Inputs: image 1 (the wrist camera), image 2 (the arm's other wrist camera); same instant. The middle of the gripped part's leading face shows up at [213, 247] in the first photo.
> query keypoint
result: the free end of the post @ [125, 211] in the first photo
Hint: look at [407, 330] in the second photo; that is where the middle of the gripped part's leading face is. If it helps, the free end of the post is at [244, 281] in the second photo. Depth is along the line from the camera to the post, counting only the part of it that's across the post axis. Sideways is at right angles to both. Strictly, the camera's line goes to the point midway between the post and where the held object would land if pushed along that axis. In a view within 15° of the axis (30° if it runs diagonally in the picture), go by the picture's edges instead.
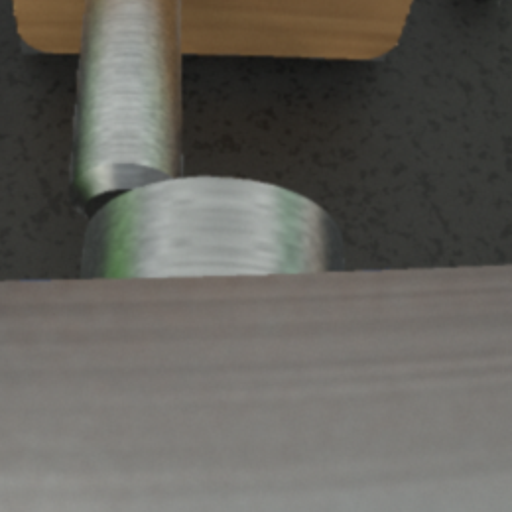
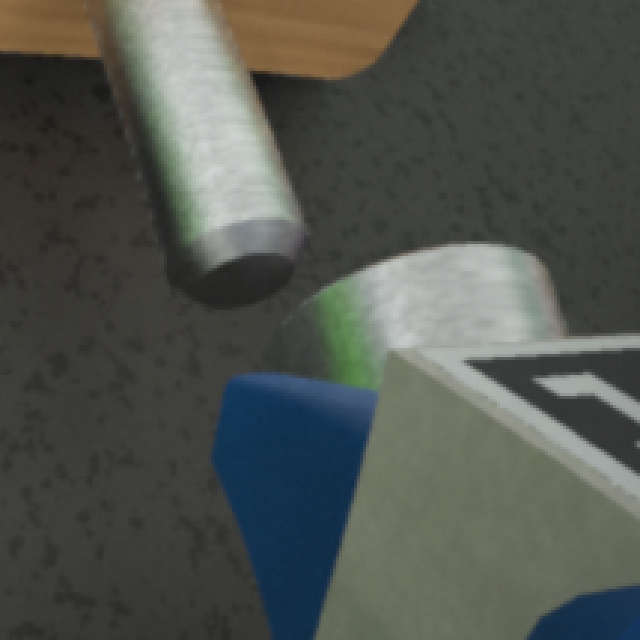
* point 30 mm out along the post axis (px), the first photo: [117, 473]
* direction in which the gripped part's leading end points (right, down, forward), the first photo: [0.07, -0.86, 0.50]
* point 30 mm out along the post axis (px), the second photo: [325, 625]
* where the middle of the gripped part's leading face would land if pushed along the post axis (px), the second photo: [374, 232]
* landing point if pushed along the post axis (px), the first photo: [211, 171]
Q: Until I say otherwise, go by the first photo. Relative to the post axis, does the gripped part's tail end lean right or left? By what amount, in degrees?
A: left, 3°
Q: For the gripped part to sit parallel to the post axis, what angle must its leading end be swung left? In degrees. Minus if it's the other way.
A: +3
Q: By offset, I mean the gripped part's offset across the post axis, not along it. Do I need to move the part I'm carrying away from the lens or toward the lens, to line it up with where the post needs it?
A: I need to move it away from the lens.
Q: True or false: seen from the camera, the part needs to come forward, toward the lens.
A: False
